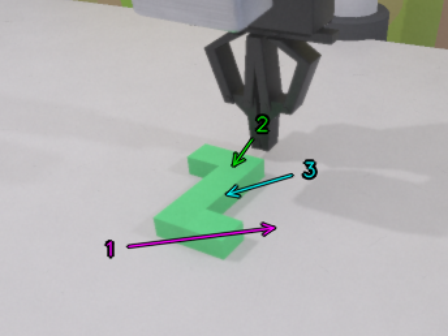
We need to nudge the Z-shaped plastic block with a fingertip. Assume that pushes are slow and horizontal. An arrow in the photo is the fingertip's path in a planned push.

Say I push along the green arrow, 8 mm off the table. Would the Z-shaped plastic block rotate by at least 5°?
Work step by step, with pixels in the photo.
The push goes from [252, 139] to [233, 165].
In the photo, it goes mostly down.
The center of mass is at [213, 195].
The push's line passes through the center of mass.
Pushing down, through the center of mass, slides it with almost no turn.
Answer: No.
